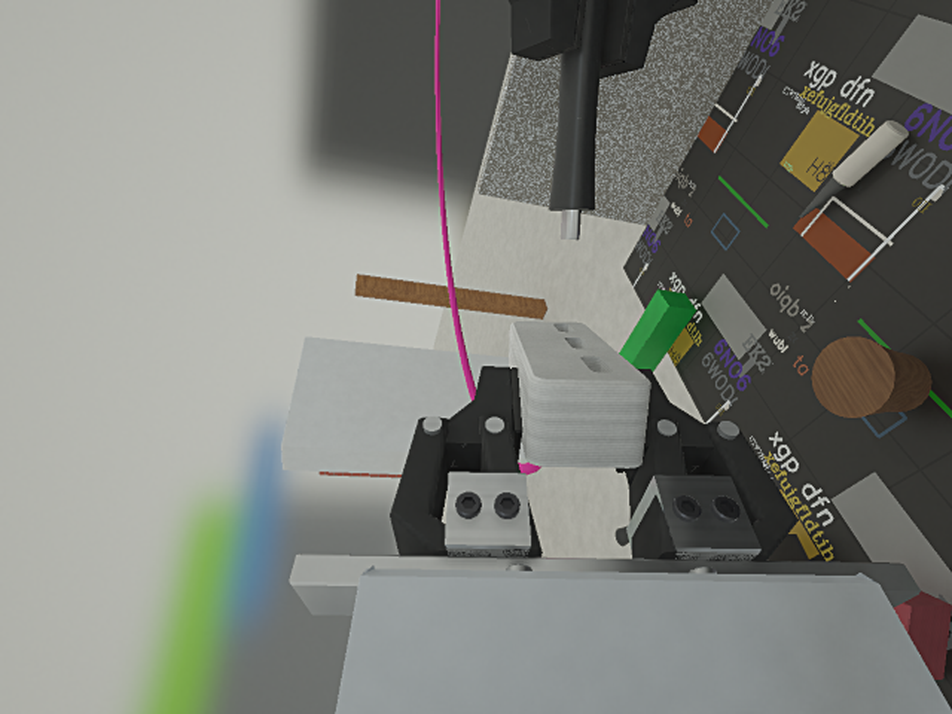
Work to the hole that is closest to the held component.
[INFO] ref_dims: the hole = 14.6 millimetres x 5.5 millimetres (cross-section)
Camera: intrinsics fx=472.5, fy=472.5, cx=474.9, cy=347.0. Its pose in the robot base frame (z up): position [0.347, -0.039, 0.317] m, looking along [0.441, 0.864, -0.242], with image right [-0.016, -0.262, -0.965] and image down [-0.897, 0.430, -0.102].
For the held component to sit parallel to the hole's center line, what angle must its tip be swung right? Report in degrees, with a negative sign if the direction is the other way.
0

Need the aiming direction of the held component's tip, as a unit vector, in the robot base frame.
[-0.77, 0.63, -0.14]

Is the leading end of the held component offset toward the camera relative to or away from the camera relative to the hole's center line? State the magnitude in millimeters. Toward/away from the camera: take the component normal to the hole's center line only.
Can't tell exactly from this view: somewhere between 2.0 mm toward and 9.0 mm away. A closer look or another angle would help.

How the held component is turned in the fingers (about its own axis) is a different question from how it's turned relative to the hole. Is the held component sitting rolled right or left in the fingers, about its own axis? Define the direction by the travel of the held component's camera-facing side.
left

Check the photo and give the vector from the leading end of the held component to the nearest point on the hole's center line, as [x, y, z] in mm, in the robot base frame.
[0.2, 0.2, 0.0]

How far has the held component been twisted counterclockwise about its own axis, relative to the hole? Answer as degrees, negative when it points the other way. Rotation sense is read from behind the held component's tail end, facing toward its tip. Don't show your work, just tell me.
0
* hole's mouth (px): [563, 327]
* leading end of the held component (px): [569, 239]
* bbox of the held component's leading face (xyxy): [560, 239, 578, 239]
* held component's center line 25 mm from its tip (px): [574, 156]
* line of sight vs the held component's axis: 89°
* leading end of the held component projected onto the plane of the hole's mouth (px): [564, 327]
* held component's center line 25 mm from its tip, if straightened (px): [574, 156]
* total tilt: 0°
